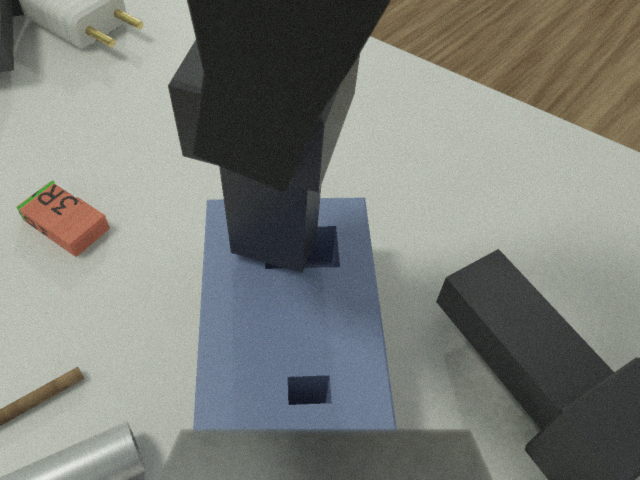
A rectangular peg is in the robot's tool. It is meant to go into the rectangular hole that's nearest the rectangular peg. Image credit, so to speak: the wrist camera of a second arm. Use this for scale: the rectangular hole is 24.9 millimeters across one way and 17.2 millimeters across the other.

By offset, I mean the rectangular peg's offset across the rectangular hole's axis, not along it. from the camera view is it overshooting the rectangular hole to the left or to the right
to the left
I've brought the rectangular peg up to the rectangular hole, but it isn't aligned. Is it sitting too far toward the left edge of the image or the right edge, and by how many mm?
The left edge, 9.0 mm
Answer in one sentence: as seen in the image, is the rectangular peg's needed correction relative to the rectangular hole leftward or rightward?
Its needed correction is rightward.
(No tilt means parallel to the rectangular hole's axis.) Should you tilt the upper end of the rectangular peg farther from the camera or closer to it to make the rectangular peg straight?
farther
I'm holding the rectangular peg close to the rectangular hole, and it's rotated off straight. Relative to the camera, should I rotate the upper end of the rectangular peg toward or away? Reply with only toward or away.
away
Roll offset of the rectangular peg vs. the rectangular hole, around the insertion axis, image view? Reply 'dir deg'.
cw 20
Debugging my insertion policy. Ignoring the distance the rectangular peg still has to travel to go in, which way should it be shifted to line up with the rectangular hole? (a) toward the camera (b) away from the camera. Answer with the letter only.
b
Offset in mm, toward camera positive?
0.8 mm
